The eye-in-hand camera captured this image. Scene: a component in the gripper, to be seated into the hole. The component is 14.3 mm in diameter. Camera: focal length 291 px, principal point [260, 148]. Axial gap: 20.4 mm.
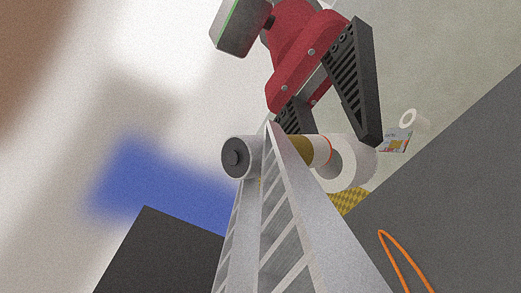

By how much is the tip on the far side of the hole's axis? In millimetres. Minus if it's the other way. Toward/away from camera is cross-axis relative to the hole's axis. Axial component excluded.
-8.1
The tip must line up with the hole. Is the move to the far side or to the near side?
far side
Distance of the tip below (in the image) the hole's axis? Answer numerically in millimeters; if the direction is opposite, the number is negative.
-6.5
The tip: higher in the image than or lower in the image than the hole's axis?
higher
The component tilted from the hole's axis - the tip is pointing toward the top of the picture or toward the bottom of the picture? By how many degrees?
0 degrees
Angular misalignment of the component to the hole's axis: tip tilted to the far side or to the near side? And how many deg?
far side, 1 degree
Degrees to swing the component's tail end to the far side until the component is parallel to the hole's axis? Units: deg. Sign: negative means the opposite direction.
1
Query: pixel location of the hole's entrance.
[327, 163]
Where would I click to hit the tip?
[318, 150]
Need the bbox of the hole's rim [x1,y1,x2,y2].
[314, 147, 342, 179]
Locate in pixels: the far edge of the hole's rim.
[314, 164]
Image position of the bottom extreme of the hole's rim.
[329, 179]
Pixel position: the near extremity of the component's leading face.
[332, 148]
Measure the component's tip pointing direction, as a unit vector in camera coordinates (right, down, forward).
[0.67, -0.04, 0.74]
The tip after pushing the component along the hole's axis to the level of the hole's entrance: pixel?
[340, 148]
